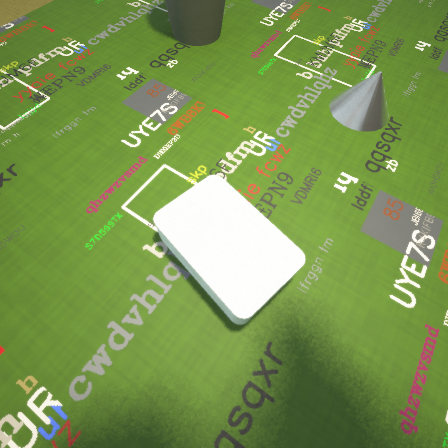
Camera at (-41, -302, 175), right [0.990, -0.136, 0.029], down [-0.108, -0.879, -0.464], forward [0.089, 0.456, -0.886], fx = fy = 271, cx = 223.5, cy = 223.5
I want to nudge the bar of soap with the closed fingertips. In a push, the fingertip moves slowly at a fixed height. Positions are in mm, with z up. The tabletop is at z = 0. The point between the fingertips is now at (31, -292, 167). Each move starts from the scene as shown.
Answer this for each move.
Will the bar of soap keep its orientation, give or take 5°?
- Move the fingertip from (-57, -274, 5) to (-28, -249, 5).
No
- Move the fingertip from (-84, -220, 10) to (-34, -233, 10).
No
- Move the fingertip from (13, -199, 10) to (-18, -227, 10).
Yes
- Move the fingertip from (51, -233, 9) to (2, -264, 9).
No
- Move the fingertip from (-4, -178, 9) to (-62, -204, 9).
No
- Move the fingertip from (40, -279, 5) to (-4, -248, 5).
Yes
